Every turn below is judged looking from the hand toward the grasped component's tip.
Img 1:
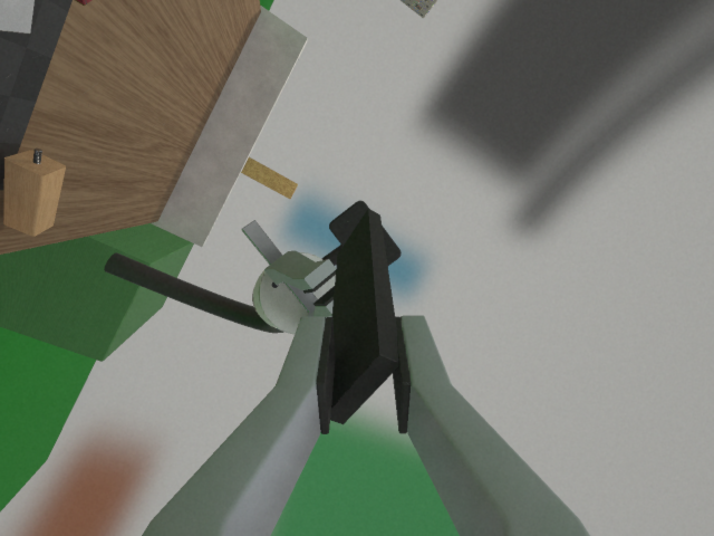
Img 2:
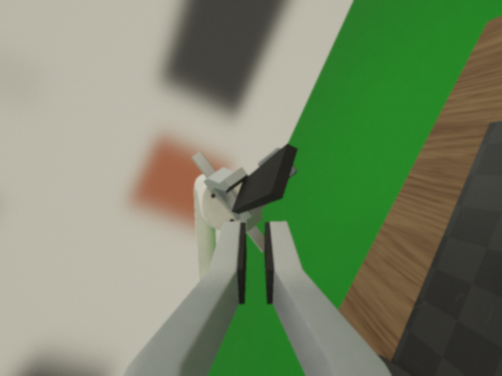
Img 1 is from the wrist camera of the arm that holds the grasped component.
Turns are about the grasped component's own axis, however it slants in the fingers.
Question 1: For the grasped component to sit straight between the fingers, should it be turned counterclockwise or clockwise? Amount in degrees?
counterclockwise, 32°
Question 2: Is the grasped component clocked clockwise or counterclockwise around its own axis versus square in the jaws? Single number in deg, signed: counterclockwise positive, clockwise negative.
-32
